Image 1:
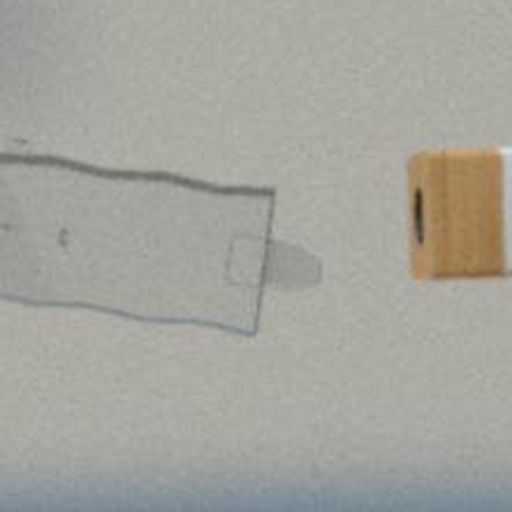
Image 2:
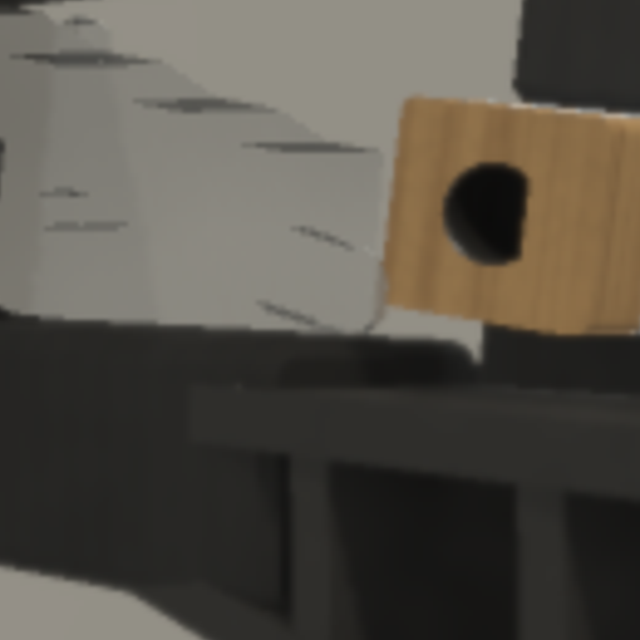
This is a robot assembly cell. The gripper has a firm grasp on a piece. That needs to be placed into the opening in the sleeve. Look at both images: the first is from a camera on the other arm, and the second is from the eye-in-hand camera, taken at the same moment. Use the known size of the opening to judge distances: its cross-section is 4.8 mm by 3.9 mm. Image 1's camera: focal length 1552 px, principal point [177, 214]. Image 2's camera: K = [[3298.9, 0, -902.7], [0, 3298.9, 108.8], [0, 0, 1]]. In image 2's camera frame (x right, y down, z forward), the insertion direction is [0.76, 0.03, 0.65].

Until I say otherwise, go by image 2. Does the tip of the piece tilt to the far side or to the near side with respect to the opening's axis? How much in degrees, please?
0.6° to the far side
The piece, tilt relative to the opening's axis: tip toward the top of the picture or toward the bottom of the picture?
Down
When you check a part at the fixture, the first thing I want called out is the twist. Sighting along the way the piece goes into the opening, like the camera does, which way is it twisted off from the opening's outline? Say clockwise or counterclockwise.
counterclockwise
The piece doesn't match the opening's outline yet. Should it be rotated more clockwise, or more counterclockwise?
It should be rotated more clockwise.
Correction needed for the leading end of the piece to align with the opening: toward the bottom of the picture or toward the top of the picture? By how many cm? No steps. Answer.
0.4 cm up
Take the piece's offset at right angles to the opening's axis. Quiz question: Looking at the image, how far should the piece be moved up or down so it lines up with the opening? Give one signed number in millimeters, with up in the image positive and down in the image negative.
+4 mm
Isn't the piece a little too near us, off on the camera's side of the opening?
No
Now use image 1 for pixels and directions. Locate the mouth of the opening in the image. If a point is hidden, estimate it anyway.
[419, 216]
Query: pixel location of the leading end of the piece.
[320, 271]
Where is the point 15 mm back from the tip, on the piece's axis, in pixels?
[144, 246]
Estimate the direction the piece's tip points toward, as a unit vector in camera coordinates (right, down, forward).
[0.99, 0.14, 0.01]
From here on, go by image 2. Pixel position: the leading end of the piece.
[375, 300]
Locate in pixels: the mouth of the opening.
[492, 214]
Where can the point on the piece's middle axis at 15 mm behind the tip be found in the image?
[210, 243]
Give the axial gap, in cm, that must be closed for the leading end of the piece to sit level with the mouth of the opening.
0.8 cm
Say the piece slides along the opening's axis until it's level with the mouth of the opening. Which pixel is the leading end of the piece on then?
[461, 299]
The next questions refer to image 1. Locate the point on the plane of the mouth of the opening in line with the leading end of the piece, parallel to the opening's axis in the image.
[419, 268]
